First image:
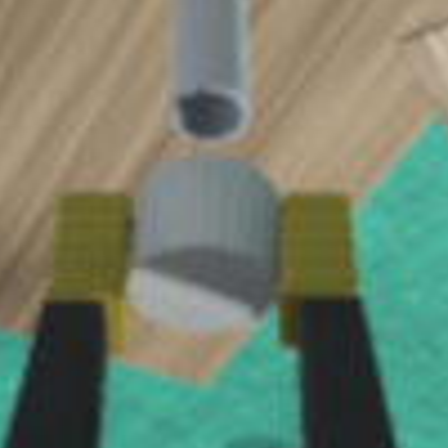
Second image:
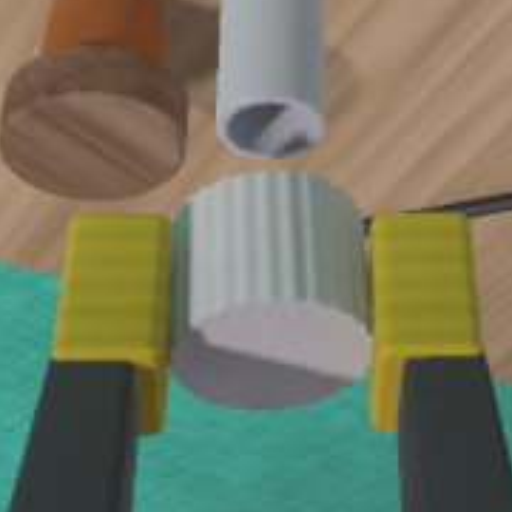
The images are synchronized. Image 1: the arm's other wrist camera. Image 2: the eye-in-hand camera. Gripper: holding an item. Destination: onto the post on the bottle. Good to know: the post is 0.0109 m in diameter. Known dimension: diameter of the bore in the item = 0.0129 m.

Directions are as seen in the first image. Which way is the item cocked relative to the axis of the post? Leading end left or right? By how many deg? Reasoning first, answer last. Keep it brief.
Leading end at [208, 199]
10 mm back along its center line: [203, 268]
If it were straight, that would be at [207, 264]
The difference has a component of 4.0 px left
At about 8.41 px/mm, that's 4.0 / 8.41 = 0.5 mm
Its tail end leans asin(0.5 / 10) = 3° that way, so its leading end points right
So: 3° right

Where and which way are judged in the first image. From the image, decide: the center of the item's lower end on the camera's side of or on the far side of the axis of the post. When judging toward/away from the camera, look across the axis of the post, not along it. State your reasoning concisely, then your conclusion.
The first image: leading end at [208, 199], post at [209, 116]
The second image: leading end at [267, 229], post at [270, 129]
Let g be the gap along the axis, d the offset away from the first image's camera, and s the offset to the right in the first image
s ≈ 0.1 mm
In the first image it looks 10.4 mm out along the axis: 0.7 g + 0.71 d = 10.4
In the second image it looks 9.1 mm out along the axis: 0.82 g - 0.57 d = 9.1
Solving: g = 12.6 mm, d = 2.2 mm
So: Far side

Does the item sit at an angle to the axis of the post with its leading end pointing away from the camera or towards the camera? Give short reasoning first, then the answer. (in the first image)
If it were straight, the item would be seen about 48° from end-on
It's seen about 52° from end-on
Its tail end leans 52 - 48 = 4° away from the camera, so its leading end points towards the camera
So: Towards
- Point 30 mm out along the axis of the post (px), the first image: [206, 305]
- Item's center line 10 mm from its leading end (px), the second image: [271, 325]
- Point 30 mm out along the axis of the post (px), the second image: [265, 422]
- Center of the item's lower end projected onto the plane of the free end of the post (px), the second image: [269, 116]
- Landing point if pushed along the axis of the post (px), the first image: [209, 127]
